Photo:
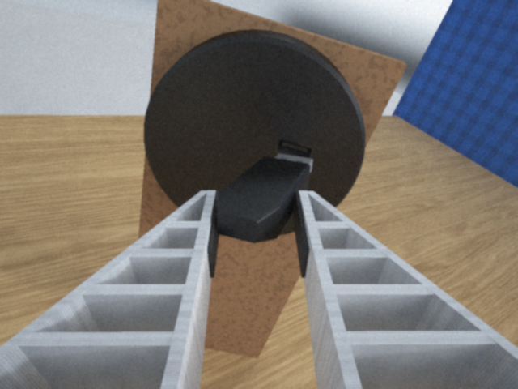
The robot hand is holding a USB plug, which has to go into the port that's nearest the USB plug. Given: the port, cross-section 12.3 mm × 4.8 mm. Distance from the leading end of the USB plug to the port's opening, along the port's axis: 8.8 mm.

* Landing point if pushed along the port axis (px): (294, 150)
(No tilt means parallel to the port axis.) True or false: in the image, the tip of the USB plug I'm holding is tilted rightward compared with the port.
True
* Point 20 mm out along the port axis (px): (296, 179)
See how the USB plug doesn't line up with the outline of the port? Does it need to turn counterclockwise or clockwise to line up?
clockwise
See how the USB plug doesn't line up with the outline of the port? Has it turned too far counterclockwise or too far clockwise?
counterclockwise
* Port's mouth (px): (294, 150)
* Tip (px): (295, 162)
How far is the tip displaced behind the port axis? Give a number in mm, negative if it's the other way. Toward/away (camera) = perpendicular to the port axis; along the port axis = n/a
0
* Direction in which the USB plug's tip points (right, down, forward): [0.35, -0.37, 0.86]
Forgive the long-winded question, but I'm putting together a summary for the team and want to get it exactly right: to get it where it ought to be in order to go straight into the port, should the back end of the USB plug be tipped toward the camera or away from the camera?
Away
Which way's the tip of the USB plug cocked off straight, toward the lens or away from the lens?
Away
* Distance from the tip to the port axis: 0 mm
